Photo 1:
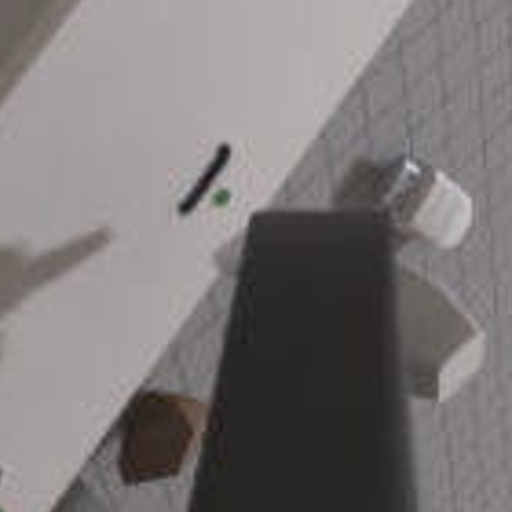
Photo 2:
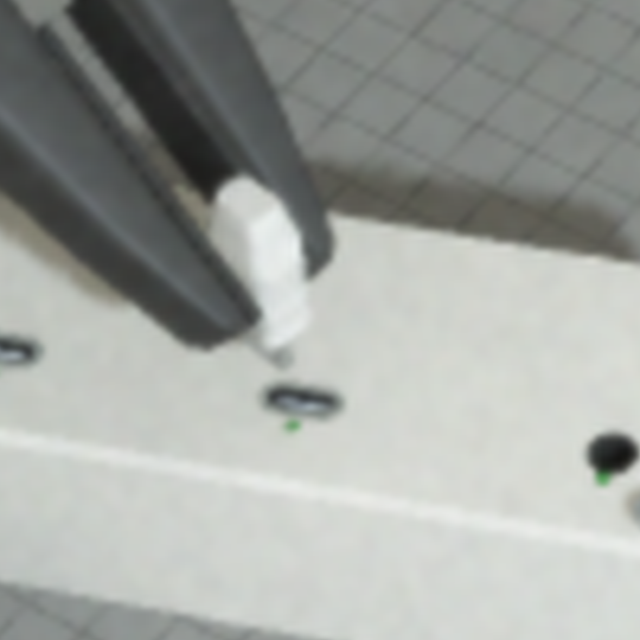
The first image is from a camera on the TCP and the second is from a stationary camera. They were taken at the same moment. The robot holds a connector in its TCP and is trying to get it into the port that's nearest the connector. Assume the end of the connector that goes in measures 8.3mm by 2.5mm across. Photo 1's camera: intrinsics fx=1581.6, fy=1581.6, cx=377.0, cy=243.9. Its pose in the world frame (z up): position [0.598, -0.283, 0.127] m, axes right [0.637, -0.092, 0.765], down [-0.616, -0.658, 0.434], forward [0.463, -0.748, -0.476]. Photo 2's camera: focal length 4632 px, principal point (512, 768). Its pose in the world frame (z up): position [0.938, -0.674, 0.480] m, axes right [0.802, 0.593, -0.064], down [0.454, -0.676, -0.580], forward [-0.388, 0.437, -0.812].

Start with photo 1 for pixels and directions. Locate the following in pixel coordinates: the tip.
(239, 240)
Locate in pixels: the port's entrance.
(204, 179)
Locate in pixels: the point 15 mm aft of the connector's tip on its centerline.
(351, 304)
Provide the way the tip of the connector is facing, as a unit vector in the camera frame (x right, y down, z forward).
[-0.78, -0.42, 0.47]
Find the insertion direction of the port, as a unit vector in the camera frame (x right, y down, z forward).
[-0.77, -0.43, 0.48]
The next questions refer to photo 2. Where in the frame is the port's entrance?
(302, 400)
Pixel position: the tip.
(268, 352)
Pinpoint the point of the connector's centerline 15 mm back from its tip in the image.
(257, 273)
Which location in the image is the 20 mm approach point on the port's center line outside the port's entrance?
(286, 296)
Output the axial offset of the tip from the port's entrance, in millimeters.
8.2
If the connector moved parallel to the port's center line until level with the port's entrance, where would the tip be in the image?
(275, 394)
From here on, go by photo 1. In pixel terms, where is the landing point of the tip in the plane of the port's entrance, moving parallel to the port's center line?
(182, 206)
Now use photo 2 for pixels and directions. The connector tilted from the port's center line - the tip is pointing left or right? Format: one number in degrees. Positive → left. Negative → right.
1.0
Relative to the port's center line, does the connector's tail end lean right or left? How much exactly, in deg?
1.0° right
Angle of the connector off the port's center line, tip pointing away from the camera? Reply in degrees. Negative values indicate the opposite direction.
0.4
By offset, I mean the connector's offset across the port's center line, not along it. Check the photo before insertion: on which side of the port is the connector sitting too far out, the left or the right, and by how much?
The left, 3.3 mm
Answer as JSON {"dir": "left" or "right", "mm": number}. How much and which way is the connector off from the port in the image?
{"dir": "left", "mm": 3.3}
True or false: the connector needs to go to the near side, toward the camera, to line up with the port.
True
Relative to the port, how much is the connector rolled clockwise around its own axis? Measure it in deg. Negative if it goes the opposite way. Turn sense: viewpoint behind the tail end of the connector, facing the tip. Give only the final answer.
29.1
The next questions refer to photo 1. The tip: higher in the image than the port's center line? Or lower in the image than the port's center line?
Lower
